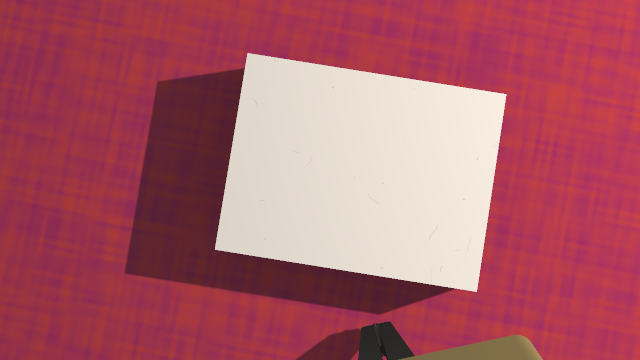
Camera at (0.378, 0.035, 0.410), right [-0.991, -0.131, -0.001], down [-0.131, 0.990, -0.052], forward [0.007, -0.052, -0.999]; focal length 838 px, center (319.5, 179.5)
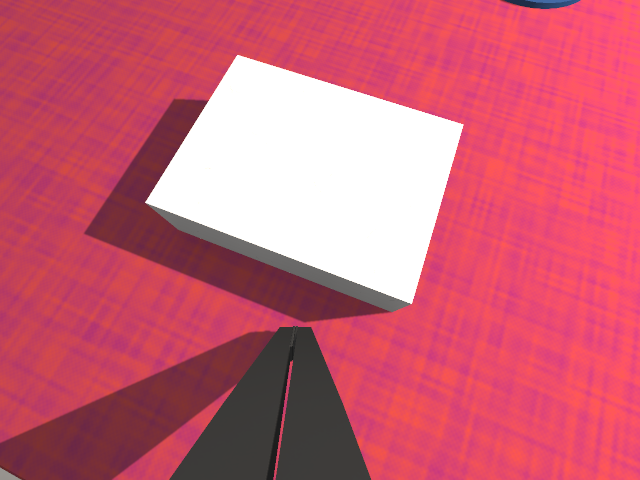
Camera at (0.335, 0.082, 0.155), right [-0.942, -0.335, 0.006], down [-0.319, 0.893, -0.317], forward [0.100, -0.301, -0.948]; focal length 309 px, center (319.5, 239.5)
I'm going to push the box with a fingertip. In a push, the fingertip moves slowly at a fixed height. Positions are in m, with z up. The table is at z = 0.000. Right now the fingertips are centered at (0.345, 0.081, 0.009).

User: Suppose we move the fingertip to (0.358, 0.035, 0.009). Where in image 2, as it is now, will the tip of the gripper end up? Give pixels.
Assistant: (305, 234)

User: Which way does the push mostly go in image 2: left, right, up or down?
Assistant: up

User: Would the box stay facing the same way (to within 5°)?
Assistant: Yes
